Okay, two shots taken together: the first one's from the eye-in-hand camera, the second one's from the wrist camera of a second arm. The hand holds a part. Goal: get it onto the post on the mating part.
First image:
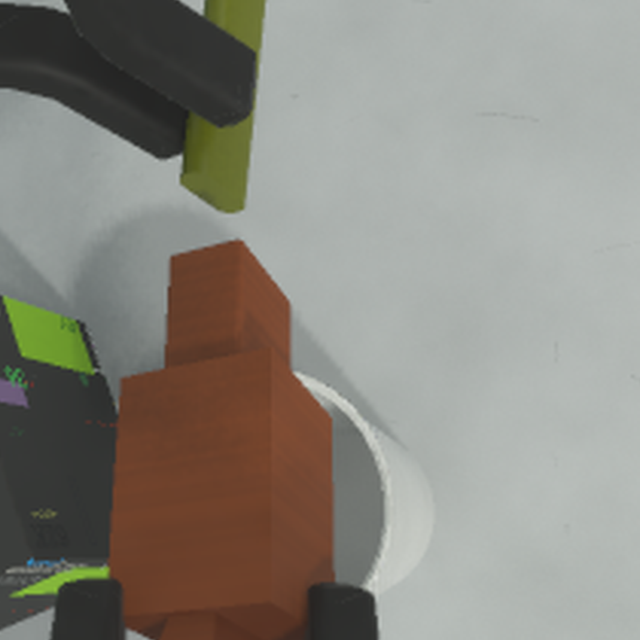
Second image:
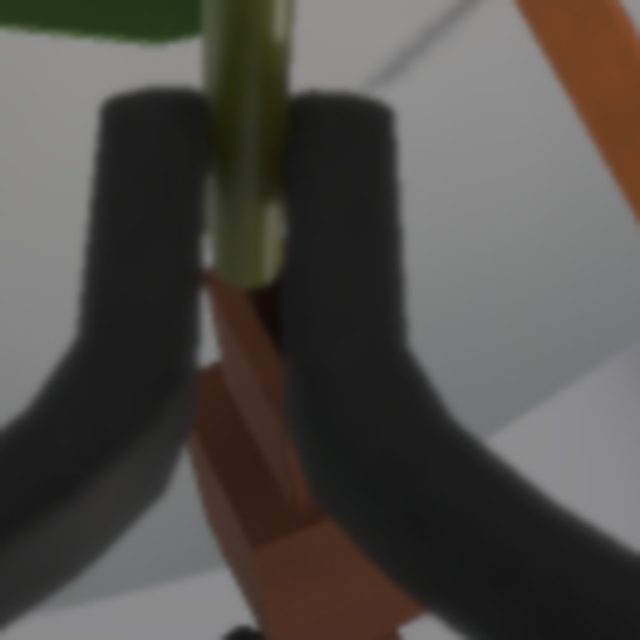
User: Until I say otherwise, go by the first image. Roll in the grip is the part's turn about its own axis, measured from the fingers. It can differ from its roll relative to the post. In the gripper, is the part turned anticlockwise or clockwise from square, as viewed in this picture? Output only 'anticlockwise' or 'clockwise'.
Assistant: anticlockwise
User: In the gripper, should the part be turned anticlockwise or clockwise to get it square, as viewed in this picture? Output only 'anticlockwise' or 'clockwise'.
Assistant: clockwise
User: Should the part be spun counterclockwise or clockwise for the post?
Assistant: Counterclockwise
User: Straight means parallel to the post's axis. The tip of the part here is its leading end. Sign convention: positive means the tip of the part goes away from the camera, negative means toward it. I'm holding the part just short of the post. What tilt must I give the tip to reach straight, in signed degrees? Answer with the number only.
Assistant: -6
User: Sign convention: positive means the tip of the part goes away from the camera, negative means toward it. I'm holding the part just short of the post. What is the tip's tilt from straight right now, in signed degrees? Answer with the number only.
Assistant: 6
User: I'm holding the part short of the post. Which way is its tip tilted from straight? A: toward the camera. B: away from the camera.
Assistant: B
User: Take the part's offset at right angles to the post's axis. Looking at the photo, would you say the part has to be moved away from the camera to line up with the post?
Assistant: Yes
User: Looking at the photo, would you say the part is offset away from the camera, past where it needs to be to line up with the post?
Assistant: No
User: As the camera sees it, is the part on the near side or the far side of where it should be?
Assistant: the near side
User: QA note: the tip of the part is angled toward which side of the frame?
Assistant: Left
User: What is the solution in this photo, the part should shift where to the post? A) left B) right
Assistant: A
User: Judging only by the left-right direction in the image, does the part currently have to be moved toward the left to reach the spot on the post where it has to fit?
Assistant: Yes
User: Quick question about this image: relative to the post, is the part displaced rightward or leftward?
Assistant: It's displaced rightward.
